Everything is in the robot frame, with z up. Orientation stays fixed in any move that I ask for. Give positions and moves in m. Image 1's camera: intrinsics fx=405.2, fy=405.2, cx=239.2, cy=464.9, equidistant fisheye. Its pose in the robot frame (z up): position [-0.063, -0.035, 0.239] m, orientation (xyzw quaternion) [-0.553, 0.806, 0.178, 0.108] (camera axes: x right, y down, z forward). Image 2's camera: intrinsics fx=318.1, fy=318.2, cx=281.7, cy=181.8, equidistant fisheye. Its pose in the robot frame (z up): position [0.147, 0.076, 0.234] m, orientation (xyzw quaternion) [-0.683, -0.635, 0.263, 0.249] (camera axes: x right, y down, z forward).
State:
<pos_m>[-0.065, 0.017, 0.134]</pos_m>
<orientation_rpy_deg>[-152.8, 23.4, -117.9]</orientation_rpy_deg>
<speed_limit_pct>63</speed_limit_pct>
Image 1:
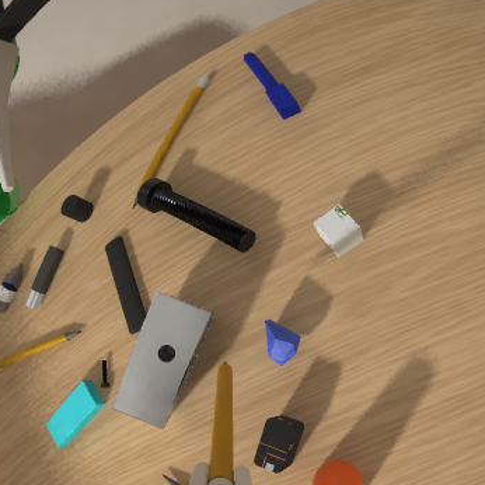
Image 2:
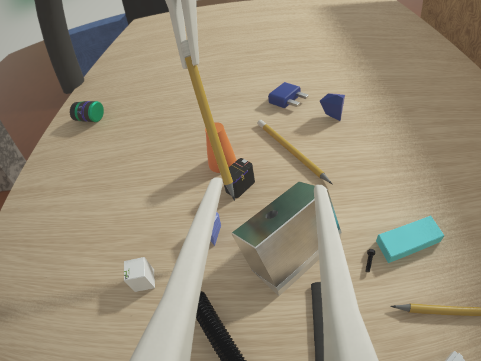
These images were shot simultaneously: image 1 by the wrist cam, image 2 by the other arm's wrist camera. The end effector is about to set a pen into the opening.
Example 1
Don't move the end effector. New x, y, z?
[-0.065, 0.017, 0.134]
